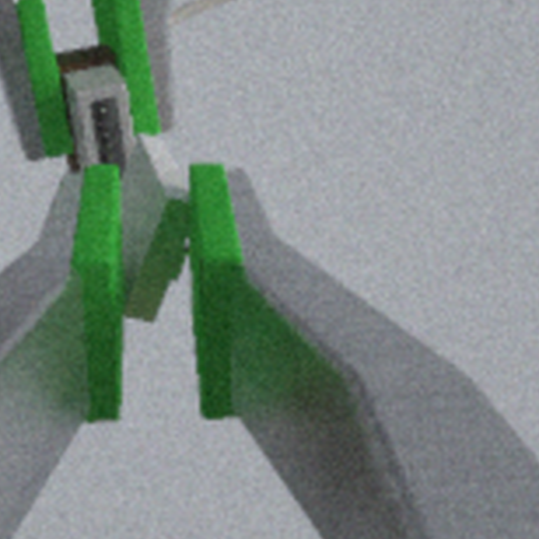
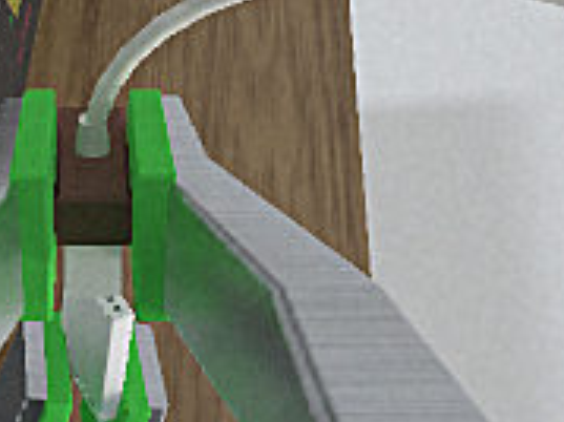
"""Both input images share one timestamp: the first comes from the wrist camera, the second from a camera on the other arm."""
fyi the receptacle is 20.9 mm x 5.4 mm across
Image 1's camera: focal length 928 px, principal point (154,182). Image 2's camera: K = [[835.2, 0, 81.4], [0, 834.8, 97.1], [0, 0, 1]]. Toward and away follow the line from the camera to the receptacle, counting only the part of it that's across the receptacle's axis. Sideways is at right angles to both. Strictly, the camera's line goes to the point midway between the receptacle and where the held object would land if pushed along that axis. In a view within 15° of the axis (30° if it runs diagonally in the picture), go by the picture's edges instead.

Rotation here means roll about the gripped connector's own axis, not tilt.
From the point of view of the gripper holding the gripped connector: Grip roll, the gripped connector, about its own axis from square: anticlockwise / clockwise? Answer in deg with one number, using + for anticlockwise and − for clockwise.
-21

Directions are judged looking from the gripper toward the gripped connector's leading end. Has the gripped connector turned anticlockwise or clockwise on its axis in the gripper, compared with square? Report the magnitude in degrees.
Clockwise, 21°

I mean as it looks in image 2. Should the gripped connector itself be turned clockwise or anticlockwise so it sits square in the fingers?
Clockwise

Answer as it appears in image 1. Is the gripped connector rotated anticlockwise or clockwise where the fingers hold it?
Clockwise
